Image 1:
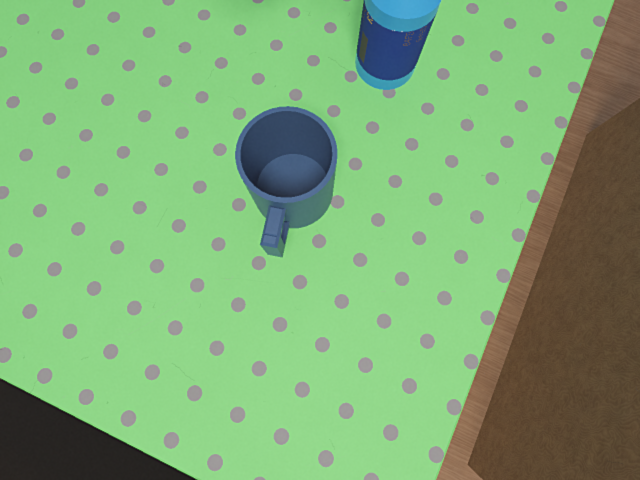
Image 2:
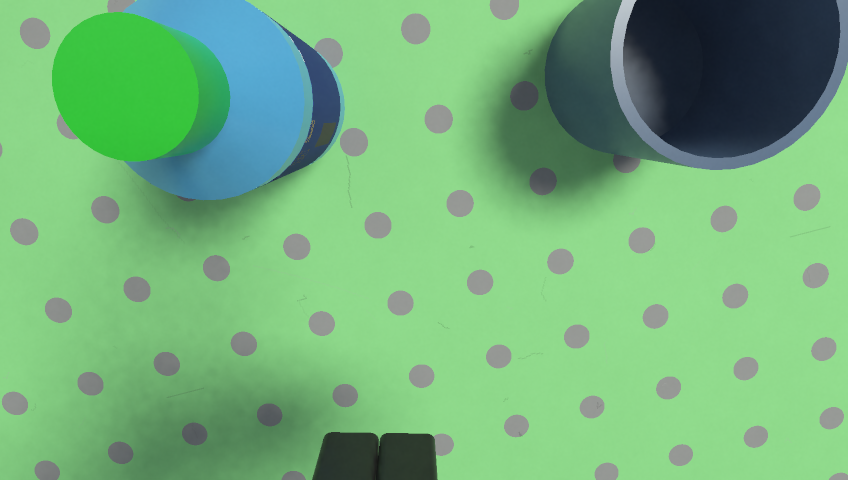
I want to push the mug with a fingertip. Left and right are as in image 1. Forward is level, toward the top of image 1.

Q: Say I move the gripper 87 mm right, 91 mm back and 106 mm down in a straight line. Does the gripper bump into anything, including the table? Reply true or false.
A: true
